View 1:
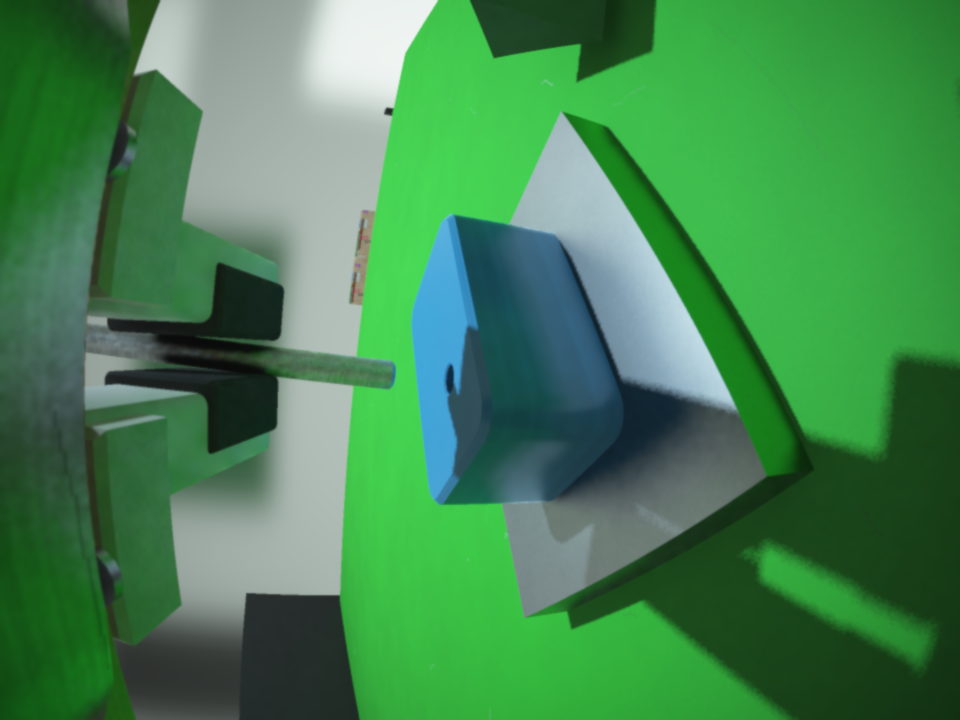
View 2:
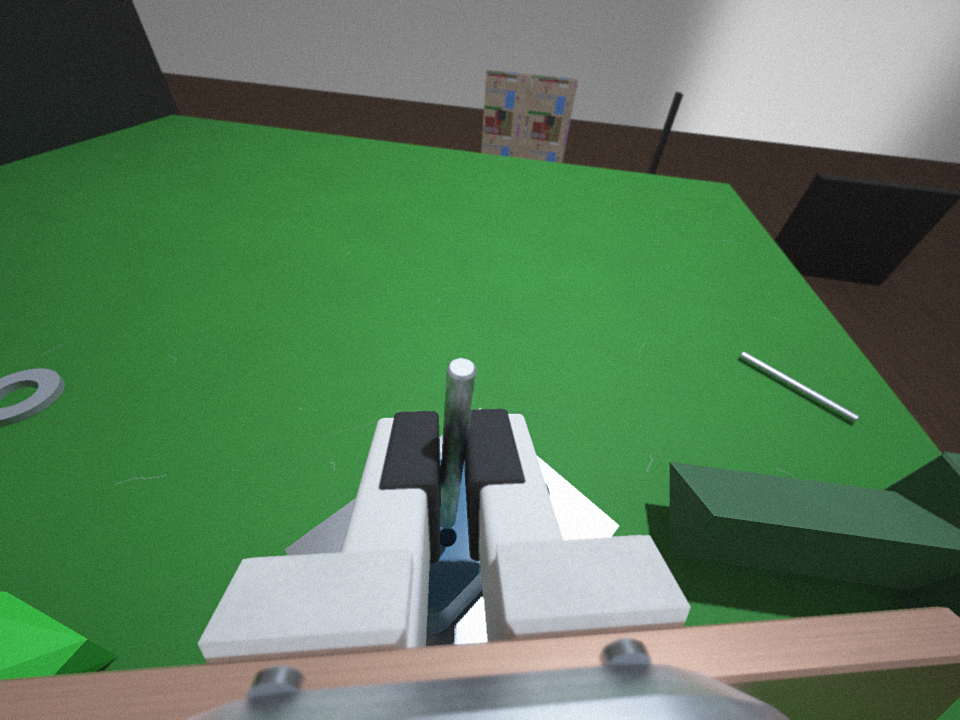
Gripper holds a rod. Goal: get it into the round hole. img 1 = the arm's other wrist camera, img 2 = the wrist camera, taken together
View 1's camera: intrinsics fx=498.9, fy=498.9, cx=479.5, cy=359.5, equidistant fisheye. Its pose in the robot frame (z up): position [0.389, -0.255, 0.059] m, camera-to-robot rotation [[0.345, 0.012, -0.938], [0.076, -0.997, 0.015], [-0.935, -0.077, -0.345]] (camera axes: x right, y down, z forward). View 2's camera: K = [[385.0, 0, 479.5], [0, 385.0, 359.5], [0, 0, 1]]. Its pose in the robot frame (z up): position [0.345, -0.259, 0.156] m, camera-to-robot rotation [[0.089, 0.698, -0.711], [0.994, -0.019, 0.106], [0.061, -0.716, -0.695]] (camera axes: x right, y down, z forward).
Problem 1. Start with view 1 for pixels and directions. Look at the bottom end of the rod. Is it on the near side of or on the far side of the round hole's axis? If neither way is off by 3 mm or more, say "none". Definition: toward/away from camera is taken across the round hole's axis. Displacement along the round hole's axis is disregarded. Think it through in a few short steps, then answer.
View 1: leading end at [393, 375], round hole at [448, 379]
View 2: leading end at [446, 520], round hole at [447, 536]
Let g be the gap along the axis, d the offset away from view 1's camera, and s the offset downward in view 1
s ≈ 0.0 mm
In view 1 it looks 10.4 mm out along the axis: 0.96 g + 0.29 d = 10.4
In view 2 it looks 4.4 mm out along the axis: 0.36 g + 0.93 d - 0.06 s = 4.4
Solving: g = 10.6 mm, d = 0.6 mm
Answer: none

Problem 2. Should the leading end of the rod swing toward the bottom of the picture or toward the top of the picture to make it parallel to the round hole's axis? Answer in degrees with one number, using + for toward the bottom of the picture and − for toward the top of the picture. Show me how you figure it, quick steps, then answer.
Leading end at [393, 375]
50 mm back along its center line: [131, 343]
If it were straight, that would be at [130, 354]
The difference has a component of 11.0 px toward the top of the picture
At about 5.56 px/mm, that's 11.0 / 5.56 = 2.0 mm
Its tail end leans asin(2.0 / 50) = 2° that way, so its leading end points toward the bottom of the picture
Answer: -2
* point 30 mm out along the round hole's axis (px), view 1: [289, 367]
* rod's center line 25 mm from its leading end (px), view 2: [451, 478]
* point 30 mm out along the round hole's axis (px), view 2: [447, 491]
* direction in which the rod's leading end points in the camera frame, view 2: [-0.10, 0.71, 0.70]
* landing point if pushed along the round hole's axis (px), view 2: [446, 534]
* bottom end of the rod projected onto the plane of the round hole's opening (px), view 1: [447, 379]
